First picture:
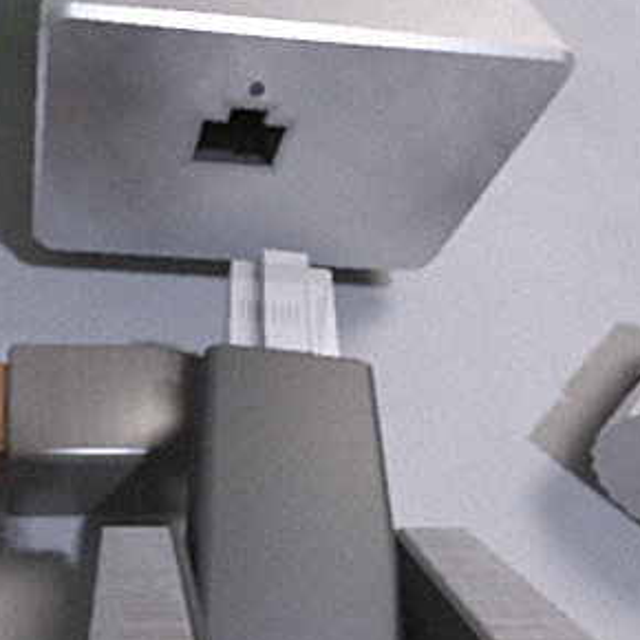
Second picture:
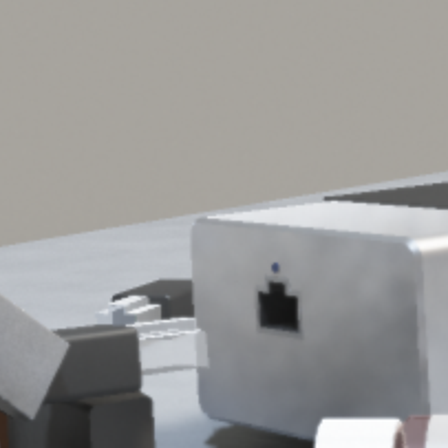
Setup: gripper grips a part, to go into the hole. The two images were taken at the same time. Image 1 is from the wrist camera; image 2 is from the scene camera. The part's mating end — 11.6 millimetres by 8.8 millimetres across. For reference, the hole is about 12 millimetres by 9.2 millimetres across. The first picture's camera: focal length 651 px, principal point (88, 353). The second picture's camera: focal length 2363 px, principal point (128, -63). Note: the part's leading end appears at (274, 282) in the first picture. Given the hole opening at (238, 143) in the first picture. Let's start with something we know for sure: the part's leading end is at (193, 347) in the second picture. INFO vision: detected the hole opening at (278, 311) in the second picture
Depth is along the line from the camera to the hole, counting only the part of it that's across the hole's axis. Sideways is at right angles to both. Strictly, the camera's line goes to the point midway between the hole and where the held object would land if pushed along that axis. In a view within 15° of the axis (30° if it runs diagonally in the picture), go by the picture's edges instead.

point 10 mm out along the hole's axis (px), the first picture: (249, 191)
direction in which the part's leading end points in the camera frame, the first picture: [0.15, -0.79, 0.59]
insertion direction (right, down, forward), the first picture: [-0.01, -0.81, 0.59]
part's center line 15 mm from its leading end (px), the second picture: (120, 357)
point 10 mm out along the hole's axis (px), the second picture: (237, 318)
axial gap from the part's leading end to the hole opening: 22.5 mm
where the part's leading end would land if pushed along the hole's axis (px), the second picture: (287, 332)
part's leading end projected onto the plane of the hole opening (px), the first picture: (247, 166)

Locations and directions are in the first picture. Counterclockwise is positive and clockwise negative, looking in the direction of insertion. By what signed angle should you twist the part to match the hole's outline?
-5°

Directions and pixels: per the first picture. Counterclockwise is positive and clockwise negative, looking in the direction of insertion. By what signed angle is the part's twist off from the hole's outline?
+5°

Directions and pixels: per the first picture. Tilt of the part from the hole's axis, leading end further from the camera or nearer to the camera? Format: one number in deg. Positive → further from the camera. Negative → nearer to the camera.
4

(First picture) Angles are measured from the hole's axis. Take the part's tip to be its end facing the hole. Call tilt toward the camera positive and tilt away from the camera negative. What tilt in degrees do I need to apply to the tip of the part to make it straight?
+4°

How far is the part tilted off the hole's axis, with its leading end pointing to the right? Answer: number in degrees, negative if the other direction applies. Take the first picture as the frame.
8

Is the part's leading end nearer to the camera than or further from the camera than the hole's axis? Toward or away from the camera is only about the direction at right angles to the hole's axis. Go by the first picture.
further

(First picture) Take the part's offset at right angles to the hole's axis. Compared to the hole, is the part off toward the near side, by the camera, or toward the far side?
Toward the far side, 4.4 mm.

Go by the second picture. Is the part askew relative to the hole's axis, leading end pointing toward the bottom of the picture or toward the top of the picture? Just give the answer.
down

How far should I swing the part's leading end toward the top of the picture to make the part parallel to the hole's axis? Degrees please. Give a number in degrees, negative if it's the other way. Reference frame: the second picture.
2

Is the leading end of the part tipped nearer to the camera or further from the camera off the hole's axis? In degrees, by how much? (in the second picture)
9 deg nearer

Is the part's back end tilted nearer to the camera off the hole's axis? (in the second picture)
no

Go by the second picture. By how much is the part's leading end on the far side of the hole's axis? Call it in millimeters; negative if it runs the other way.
-1.7

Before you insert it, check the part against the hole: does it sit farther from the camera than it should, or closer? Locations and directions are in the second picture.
Closer
